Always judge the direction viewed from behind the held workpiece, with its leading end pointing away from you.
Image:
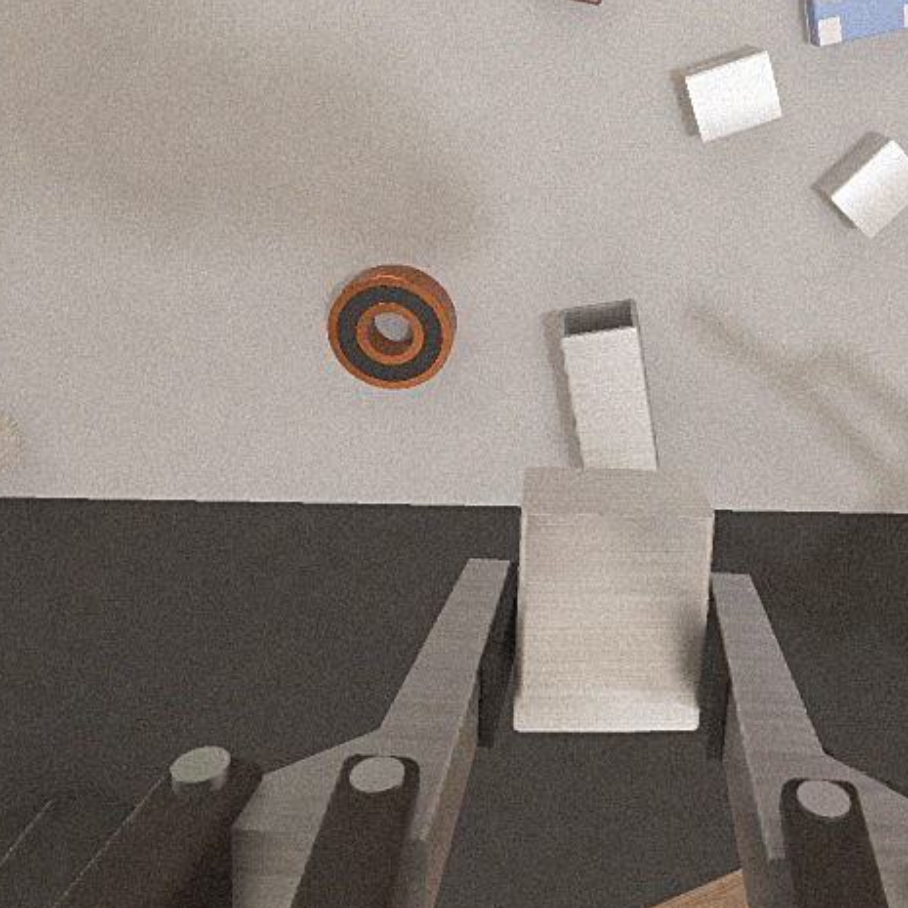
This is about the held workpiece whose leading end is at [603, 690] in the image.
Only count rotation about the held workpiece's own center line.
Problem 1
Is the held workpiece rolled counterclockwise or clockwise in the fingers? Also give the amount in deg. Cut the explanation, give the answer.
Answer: counterclockwise, 5 deg
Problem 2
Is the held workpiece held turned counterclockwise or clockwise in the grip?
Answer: counterclockwise
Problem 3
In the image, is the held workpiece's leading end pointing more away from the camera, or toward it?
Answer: away
